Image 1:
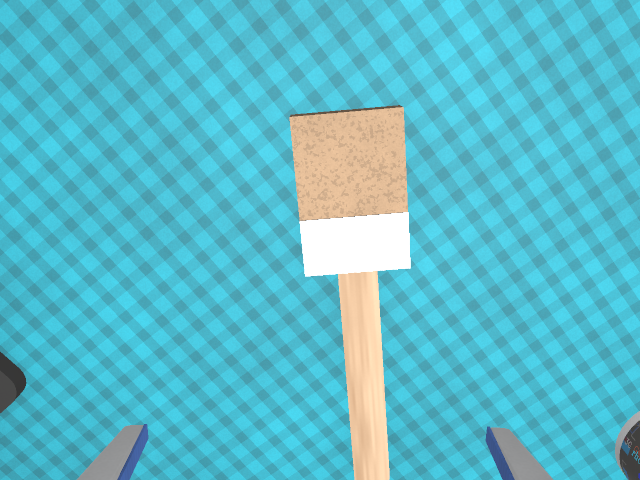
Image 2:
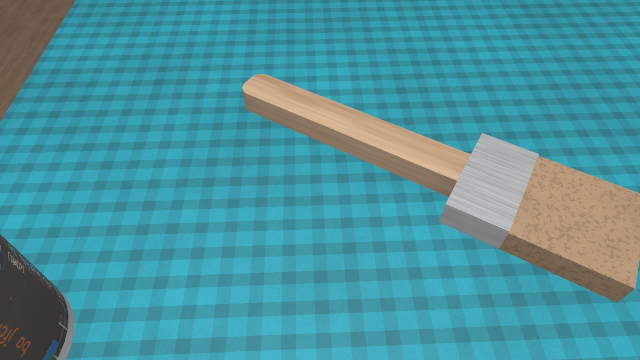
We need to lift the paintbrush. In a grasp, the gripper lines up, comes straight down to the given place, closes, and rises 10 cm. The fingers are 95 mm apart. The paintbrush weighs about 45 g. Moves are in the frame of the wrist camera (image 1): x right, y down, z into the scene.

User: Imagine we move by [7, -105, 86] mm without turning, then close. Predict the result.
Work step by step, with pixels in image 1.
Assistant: Open fingertips: [223, 121] and [443, 123]
Their height above the table: 5 mm
Way in: clear.
The fingers overlap it by 7 mm from their tips.
Width at the pads: 48 mm
Once gripped, the pads press on it head-on.
Weight: about 45 g
Center of mass: [357, 273], 69 mm horizontally from the middle of where it's gripped
The pads can hold that.
Answer: It's held firmly, and lifts cleanly.
